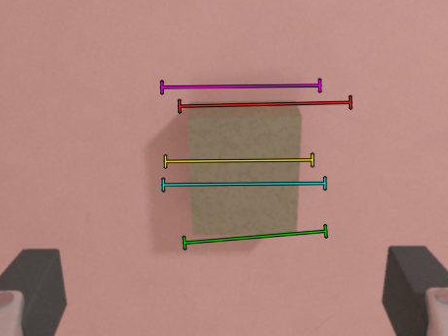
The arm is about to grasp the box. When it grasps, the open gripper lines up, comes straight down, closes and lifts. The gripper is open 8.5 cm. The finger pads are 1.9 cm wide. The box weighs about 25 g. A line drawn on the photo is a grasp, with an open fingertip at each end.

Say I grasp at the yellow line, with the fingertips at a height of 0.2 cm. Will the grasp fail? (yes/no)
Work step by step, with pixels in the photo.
Open fingertips: [165, 161] and [312, 160]
Way in: clear.
The fingers overlap it by 2.2 cm from their tips.
Width at the pads: 5.8 cm
Once gripped, the pads press on it head-on.
Weight: about 25 g
Center of mass: [243, 168], 0.1 cm horizontally from the middle of where it's gripped
The pads can hold that.
Answer: no
